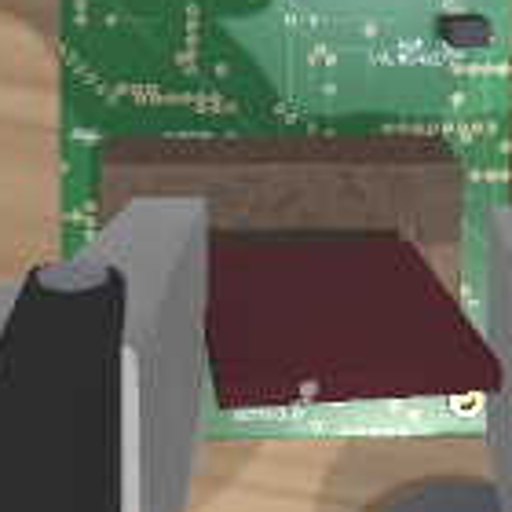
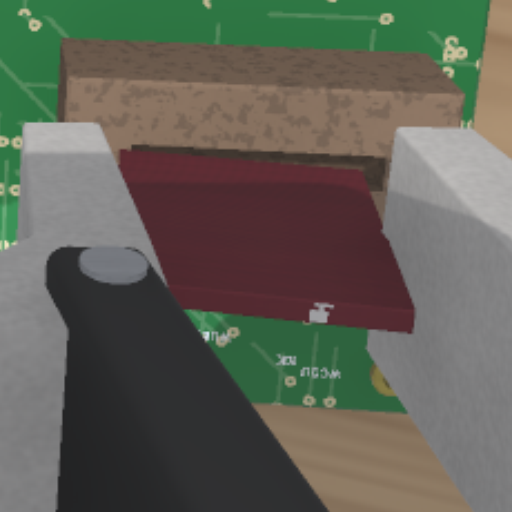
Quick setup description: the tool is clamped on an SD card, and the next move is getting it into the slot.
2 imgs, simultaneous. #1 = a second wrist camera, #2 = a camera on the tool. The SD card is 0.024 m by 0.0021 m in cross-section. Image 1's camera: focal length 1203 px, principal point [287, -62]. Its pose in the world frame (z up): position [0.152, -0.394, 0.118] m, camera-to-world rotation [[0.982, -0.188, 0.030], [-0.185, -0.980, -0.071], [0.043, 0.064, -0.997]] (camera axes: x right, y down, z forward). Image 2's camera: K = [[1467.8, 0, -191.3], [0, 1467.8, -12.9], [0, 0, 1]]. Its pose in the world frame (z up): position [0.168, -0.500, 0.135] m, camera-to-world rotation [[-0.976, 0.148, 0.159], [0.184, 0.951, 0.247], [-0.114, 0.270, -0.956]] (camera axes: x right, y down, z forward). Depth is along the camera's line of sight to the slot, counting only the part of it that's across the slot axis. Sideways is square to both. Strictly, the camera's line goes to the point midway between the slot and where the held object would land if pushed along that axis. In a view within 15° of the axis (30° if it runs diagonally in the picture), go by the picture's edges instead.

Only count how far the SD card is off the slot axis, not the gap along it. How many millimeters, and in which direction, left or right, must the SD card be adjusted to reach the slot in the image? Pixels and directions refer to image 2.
2 mm, right

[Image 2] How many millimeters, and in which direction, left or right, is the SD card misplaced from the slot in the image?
2 mm, left

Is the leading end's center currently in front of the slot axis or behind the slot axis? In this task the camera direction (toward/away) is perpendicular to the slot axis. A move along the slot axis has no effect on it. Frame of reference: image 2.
In front

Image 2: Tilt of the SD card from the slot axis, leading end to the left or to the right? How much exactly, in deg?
Right, 5°

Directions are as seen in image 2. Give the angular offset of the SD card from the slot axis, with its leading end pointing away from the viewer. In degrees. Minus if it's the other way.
+4

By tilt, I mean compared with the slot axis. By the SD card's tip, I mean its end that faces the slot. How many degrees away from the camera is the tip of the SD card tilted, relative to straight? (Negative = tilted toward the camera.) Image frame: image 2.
4°

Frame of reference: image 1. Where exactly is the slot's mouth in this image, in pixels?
[281, 245]

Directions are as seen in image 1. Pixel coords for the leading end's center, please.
[301, 253]

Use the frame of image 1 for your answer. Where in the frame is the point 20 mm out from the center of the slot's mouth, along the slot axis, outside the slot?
[289, 314]

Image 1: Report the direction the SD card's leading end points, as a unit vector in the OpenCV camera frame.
[-0.15, -0.09, 0.98]

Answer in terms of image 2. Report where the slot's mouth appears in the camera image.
[256, 167]

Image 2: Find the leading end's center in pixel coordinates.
[237, 168]

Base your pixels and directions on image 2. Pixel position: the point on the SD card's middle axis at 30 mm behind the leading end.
[258, 296]

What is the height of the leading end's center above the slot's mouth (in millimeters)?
1 mm

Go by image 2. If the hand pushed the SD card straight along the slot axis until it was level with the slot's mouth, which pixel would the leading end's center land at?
[235, 163]

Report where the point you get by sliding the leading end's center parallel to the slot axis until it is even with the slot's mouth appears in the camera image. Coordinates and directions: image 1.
[301, 249]
